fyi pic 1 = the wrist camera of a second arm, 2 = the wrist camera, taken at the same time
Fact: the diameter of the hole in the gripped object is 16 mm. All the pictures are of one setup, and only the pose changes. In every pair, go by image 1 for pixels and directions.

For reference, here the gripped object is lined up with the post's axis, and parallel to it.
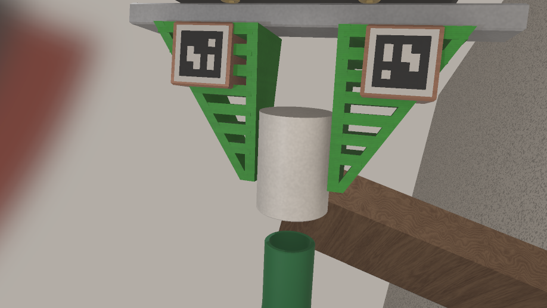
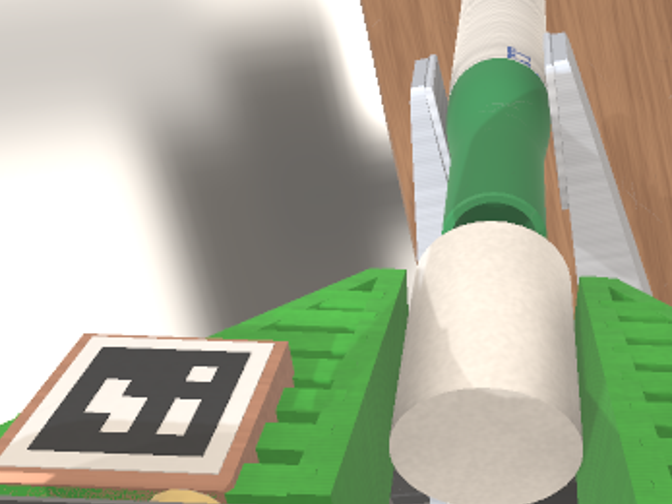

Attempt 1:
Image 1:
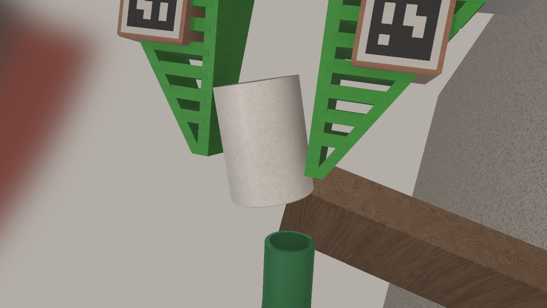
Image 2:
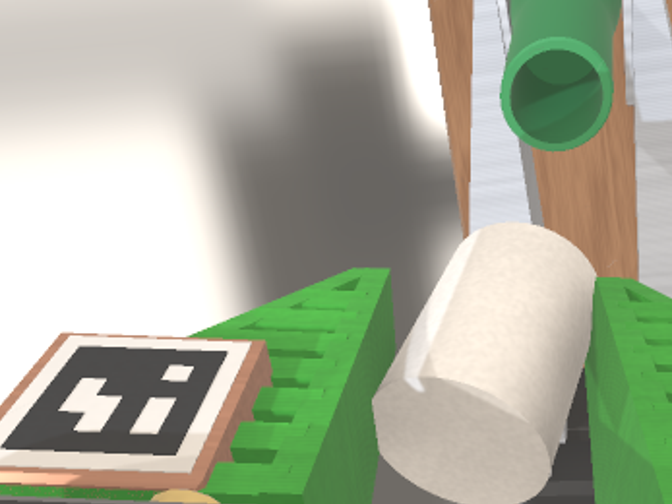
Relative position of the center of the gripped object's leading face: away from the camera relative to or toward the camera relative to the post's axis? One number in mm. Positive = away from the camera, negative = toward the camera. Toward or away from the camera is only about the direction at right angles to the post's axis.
-15.2
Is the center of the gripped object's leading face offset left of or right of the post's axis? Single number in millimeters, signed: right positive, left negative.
-5.3

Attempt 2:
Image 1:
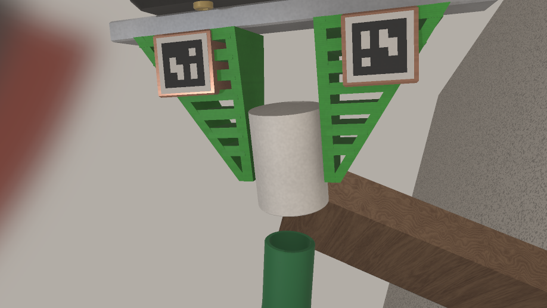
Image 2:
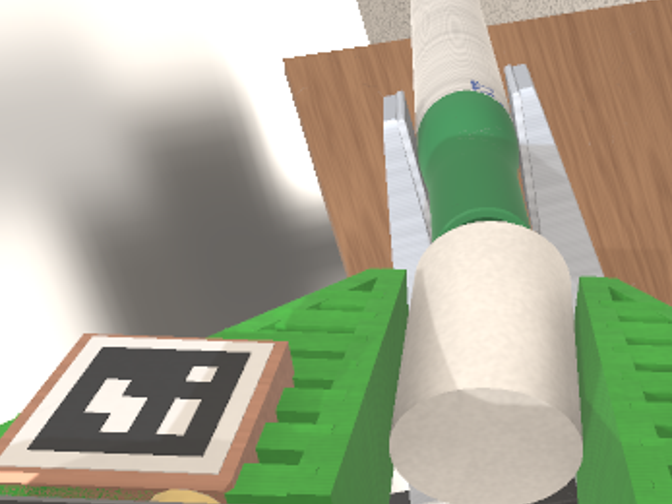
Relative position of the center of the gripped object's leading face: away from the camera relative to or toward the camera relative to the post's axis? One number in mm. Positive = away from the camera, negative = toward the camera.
2.1
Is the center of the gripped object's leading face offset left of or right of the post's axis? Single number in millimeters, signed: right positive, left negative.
0.4

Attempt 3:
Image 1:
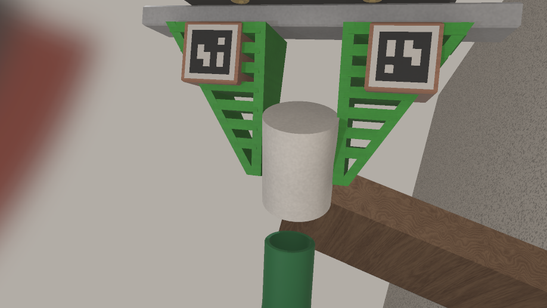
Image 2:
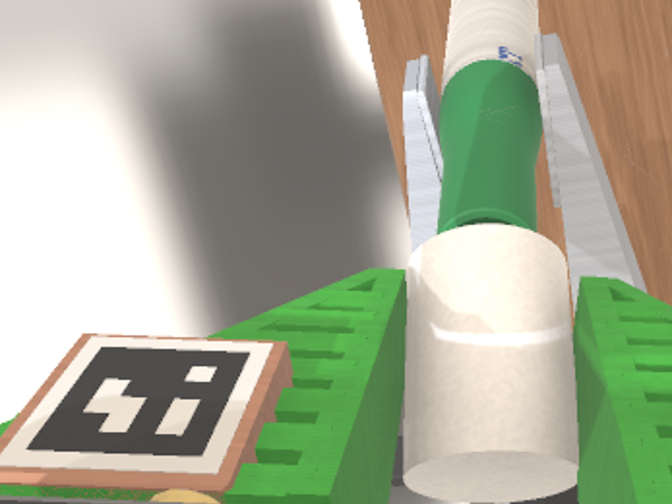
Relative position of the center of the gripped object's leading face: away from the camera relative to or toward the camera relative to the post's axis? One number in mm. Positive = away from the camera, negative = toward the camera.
5.4
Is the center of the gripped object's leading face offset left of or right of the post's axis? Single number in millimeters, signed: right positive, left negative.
1.2
